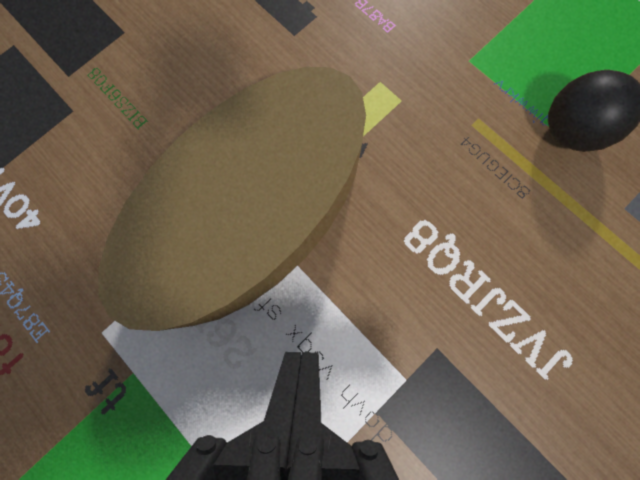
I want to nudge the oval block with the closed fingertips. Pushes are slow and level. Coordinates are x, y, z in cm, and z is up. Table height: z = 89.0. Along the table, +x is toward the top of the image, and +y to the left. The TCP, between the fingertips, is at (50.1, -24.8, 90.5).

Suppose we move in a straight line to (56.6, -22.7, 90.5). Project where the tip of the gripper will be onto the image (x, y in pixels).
(252, 201)

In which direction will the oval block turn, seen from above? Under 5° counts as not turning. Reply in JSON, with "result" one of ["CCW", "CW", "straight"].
{"result": "straight"}
